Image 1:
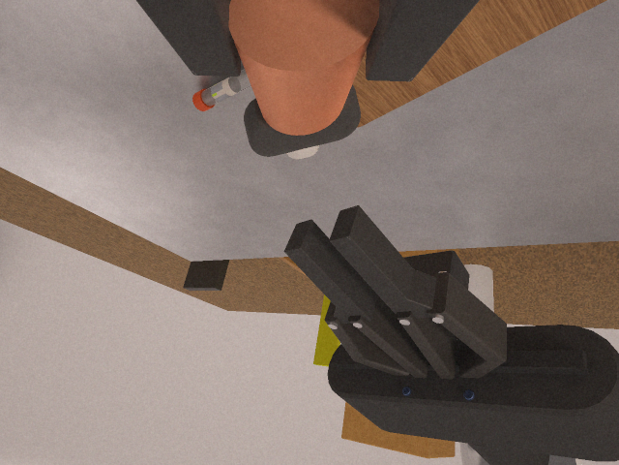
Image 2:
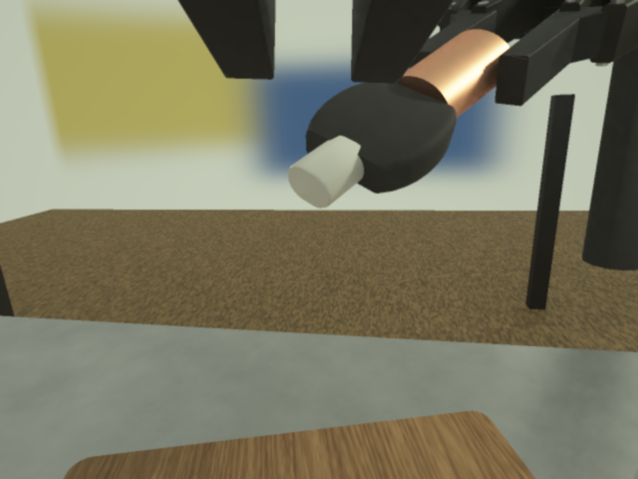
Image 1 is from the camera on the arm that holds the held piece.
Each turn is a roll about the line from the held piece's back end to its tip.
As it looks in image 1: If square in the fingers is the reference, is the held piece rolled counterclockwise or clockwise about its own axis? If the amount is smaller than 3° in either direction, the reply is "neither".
counterclockwise
